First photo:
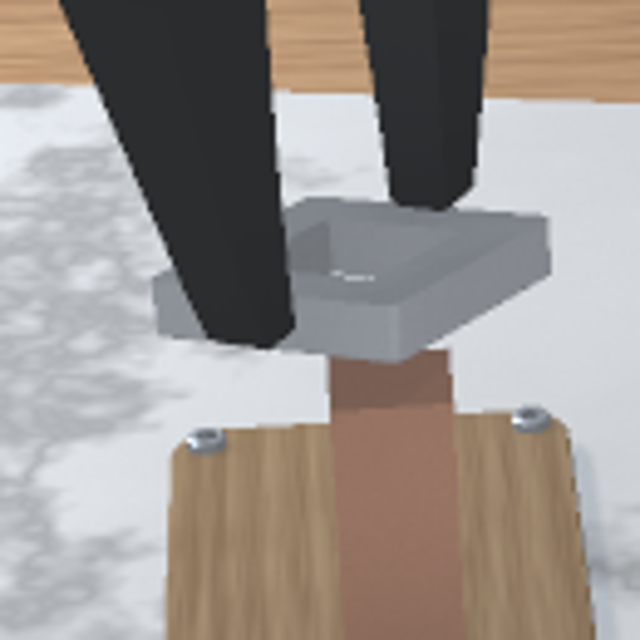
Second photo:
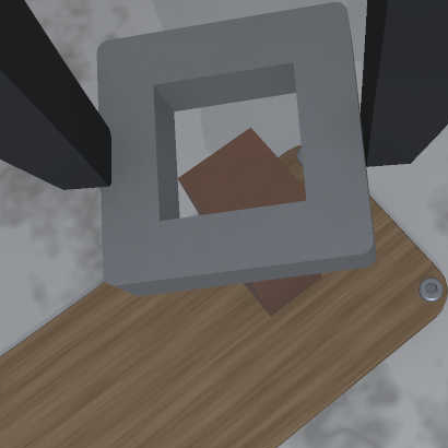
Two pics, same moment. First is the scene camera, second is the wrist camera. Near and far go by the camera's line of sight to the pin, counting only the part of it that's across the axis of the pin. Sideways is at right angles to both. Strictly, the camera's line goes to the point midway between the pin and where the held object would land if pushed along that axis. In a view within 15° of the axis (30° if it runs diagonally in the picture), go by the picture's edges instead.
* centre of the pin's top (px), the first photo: (390, 379)
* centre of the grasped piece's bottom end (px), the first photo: (355, 304)
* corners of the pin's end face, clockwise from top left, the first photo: (327, 356), (449, 348), (454, 403), (329, 411)
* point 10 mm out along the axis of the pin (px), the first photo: (386, 308)
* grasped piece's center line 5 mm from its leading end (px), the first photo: (351, 266)
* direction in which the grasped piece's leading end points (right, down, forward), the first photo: [0.11, 0.88, 0.46]
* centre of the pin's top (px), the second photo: (241, 183)
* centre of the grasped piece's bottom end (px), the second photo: (242, 163)
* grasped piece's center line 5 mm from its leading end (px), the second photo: (232, 148)
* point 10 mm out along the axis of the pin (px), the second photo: (228, 150)
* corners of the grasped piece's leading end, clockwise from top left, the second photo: (121, 71), (351, 34), (377, 266), (129, 297)
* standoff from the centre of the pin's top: 11.0 mm
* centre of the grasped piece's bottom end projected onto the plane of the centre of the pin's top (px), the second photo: (255, 198)
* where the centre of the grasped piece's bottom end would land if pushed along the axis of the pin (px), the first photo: (360, 382)
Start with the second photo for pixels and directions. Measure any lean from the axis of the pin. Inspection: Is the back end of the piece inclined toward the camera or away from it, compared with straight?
The back end is inclined 4° toward the camera.
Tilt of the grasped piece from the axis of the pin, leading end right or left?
right
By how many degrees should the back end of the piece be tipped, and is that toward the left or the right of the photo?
7°, toward the right.
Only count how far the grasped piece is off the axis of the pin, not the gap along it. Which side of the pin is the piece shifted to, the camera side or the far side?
The camera side, 3.6 mm.
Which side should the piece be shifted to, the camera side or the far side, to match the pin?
The far side, 3.6 mm.
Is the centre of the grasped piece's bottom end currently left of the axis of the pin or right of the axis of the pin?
right
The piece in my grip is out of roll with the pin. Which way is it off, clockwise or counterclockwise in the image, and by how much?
Clockwise, by 34°.
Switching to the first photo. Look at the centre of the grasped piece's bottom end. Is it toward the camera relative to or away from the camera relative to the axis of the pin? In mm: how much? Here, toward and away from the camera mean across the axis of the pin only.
toward, 0.1 mm
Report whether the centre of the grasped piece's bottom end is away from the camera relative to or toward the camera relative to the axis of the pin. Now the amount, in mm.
toward, 0.1 mm
